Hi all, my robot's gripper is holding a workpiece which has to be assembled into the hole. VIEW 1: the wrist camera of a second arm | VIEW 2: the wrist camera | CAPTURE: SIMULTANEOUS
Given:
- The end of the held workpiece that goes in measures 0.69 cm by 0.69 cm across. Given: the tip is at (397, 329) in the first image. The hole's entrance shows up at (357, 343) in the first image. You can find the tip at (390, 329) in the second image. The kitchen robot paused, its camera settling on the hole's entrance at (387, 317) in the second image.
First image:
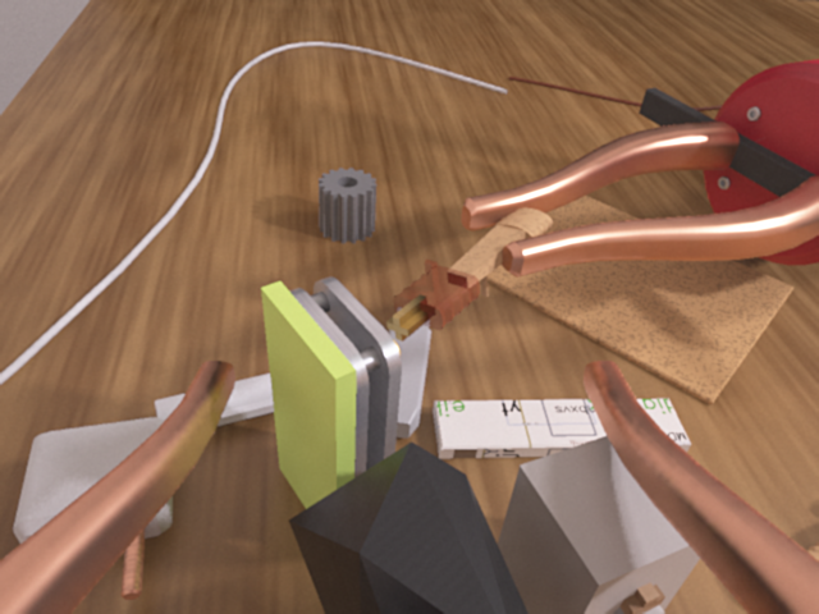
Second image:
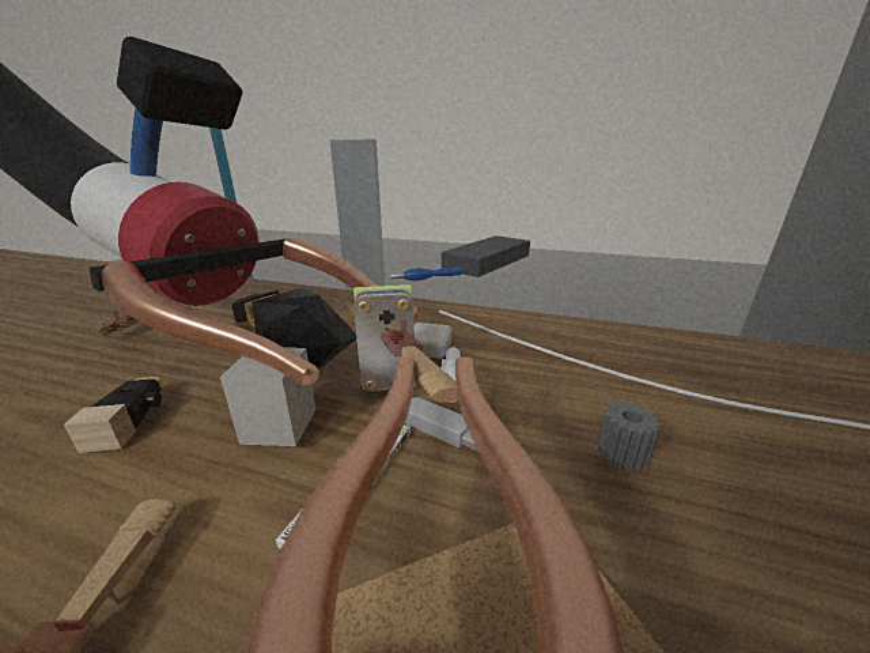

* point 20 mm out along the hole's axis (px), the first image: (426, 314)
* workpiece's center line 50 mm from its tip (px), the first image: (504, 241)
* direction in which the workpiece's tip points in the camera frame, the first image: [-0.61, 0.49, -0.62]
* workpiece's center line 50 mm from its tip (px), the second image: (430, 374)
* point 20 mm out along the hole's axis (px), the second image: (388, 332)
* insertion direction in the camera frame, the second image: [-0.15, -0.41, 0.90]
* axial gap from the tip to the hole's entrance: 12.1 mm
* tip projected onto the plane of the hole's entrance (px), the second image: (389, 320)
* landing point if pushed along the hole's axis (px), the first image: (354, 347)
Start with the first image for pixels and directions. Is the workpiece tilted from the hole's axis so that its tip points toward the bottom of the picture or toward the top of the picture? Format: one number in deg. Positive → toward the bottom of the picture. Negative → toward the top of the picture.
13
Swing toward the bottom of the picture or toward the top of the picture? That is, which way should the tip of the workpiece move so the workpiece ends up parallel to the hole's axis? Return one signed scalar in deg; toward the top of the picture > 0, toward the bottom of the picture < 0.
13
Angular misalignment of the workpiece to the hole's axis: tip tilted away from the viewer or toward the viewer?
toward
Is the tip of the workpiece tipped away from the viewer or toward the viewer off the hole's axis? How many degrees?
toward, 11 degrees
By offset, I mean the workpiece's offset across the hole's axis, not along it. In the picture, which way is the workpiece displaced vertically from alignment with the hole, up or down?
Down
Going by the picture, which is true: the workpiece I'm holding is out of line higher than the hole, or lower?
lower
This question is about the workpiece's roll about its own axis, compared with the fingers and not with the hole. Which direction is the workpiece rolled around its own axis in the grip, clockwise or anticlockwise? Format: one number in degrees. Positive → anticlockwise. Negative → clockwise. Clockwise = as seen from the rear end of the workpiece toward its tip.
-12
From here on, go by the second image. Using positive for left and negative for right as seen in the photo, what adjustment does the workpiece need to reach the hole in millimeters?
+0.9 mm
